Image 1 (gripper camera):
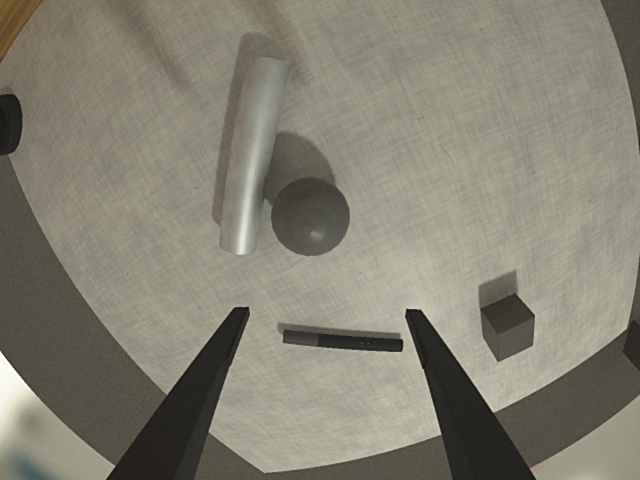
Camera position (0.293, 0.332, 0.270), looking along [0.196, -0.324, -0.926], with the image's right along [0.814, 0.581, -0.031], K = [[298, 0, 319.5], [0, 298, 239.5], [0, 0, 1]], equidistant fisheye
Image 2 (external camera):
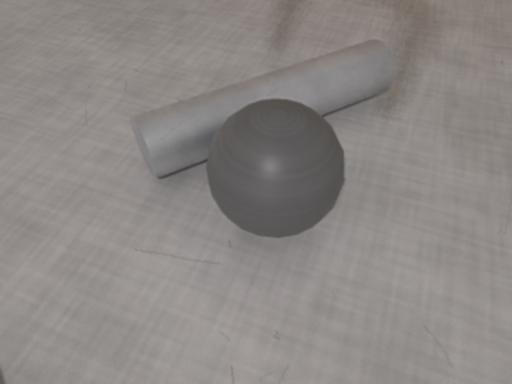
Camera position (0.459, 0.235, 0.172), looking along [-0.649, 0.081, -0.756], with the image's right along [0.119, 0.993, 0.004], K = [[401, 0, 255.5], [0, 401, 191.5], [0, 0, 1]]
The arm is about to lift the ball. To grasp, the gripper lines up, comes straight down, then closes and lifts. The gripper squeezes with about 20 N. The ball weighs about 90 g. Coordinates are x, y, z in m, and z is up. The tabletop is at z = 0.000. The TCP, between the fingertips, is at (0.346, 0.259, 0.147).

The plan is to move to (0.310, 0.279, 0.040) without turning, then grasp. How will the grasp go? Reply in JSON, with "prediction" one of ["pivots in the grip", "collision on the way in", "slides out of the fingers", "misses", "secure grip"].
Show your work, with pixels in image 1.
Open fingertips: (256, 192) and (357, 192)
Their height above the table: 0.040 m
Way in: clear.
The fingers overlap it by 0.019 m from their tips.
They meet a corner or a slope.
That's too steep for friction to hold.
Answer: {"prediction": "slides out of the fingers"}
